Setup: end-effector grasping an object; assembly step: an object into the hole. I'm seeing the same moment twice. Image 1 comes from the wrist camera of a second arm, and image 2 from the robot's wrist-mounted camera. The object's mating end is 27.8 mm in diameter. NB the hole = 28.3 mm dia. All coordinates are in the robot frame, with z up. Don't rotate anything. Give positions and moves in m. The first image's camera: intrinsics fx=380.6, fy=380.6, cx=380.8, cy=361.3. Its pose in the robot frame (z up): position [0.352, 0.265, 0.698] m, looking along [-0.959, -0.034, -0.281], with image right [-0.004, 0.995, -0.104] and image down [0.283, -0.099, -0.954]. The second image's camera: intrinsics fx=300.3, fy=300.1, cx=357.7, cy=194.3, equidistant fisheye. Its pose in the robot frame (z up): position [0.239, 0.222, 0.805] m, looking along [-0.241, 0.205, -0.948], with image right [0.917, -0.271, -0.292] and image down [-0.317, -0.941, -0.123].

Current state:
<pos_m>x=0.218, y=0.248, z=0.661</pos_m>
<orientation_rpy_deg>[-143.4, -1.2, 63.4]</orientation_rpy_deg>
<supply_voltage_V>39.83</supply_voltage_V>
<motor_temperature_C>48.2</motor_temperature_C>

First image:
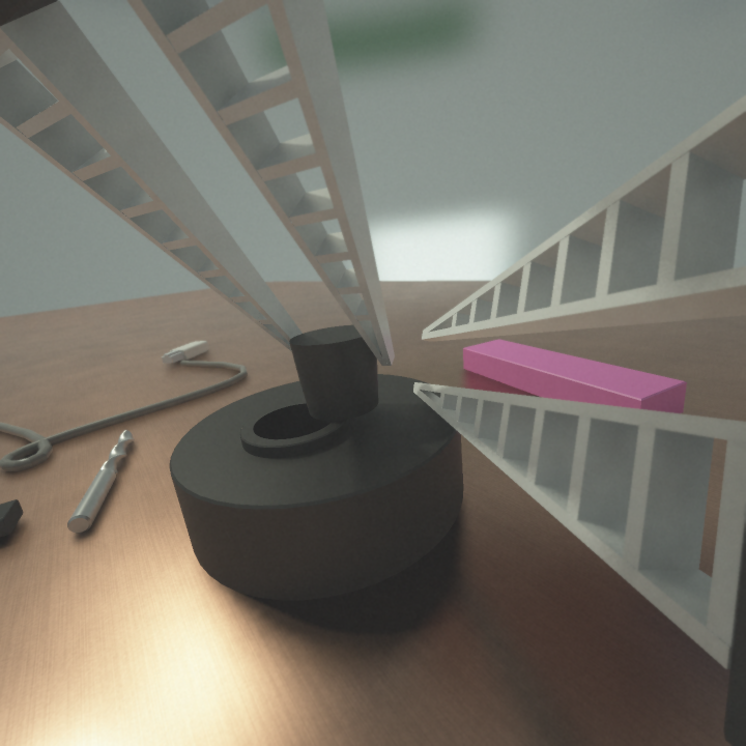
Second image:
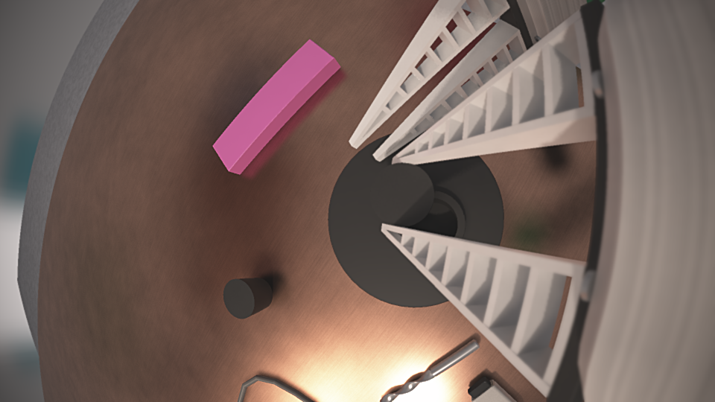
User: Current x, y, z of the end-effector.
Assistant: x=0.218, y=0.248, z=0.661
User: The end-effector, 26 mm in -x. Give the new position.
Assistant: x=0.192, y=0.248, z=0.661
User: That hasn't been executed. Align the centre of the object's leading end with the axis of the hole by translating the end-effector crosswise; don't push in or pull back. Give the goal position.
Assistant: x=0.225, y=0.232, z=0.661
